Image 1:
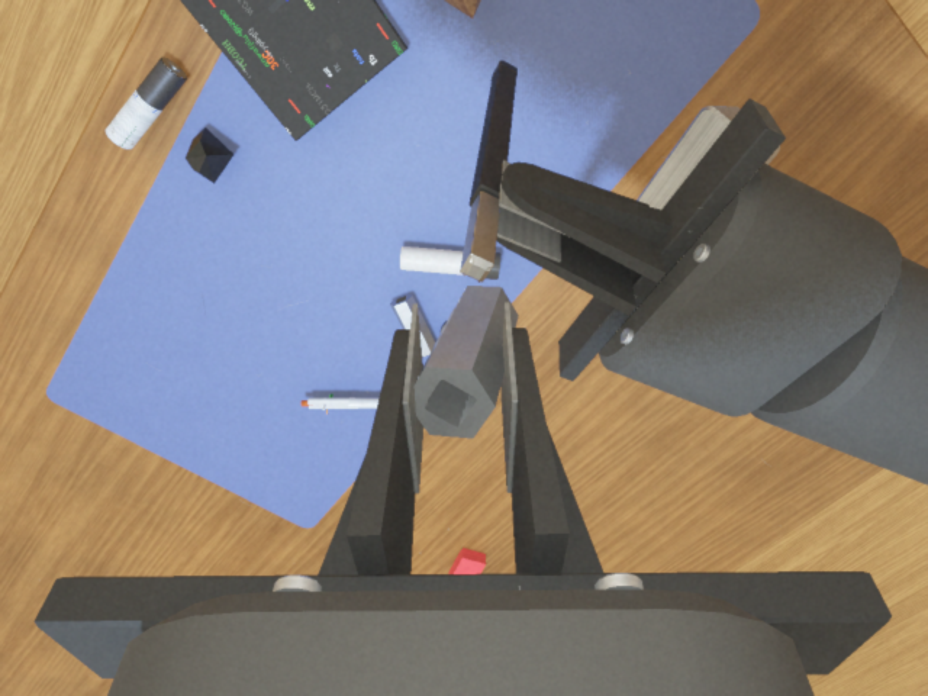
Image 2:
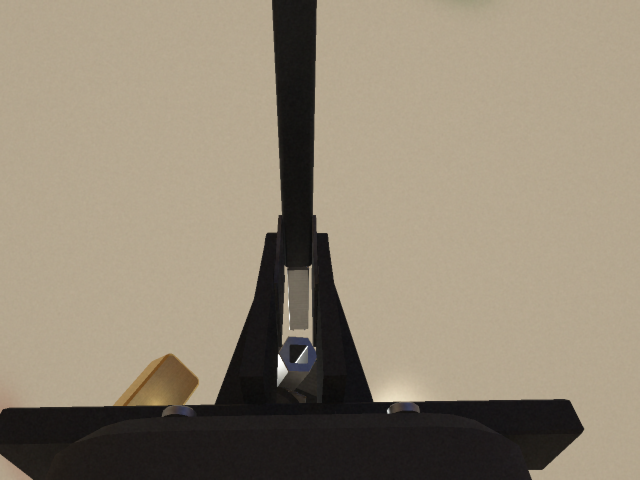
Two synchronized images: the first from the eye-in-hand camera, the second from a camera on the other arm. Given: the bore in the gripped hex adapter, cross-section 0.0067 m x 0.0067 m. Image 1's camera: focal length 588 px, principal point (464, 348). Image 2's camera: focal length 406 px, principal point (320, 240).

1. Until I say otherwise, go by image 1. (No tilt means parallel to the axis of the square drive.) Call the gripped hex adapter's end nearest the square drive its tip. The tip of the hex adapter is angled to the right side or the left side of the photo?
It is angled to the right side.

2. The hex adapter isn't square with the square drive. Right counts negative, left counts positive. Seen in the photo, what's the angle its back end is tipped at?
6°

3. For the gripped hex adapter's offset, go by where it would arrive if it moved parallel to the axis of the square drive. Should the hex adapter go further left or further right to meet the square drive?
left

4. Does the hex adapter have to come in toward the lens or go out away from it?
in

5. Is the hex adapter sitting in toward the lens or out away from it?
out

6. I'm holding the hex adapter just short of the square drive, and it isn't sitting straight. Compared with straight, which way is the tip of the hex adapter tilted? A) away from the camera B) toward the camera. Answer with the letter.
A

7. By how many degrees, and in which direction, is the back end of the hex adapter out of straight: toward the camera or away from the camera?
18°, toward the camera

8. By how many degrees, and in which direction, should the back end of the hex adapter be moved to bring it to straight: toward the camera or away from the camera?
18°, away from the camera
